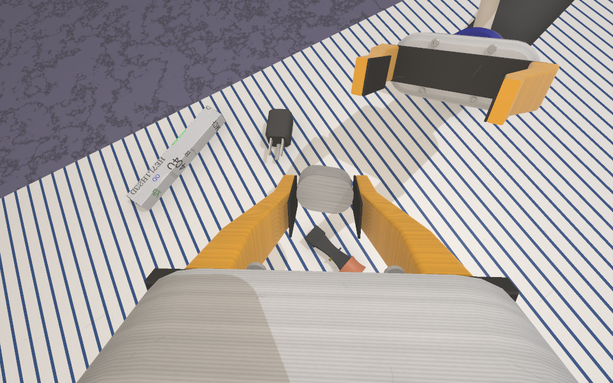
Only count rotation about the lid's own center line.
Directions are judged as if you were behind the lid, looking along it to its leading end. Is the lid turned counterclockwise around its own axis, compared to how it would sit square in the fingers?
No

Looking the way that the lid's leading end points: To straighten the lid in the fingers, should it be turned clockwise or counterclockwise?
Counterclockwise

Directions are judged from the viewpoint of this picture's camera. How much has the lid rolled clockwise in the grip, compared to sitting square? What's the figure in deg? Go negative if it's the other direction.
10
